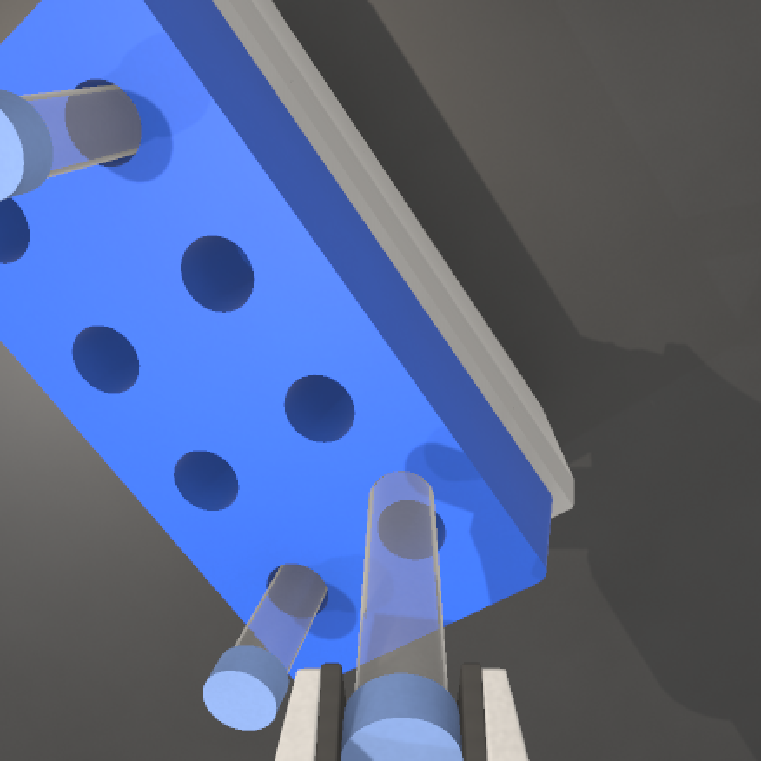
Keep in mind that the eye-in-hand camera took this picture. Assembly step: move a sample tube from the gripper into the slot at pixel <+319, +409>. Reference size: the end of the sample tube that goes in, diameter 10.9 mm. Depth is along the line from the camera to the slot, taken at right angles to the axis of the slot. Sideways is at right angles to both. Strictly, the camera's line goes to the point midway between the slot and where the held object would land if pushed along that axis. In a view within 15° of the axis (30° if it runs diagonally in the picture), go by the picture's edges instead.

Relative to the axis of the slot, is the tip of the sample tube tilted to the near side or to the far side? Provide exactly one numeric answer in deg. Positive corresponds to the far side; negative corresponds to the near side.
5.1
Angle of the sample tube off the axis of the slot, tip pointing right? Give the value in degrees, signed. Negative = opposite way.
-9.7
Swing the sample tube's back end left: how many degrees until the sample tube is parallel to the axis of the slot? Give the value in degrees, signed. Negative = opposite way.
9.7
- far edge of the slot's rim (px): (305, 437)
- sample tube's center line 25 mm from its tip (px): (401, 582)
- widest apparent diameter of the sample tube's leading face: 59 px
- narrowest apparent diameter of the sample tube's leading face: 51 px
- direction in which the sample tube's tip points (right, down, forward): [-0.01, -0.47, 0.88]
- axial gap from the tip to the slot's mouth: 14.0 mm
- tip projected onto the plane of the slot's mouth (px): (416, 460)
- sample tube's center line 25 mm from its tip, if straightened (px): (367, 580)
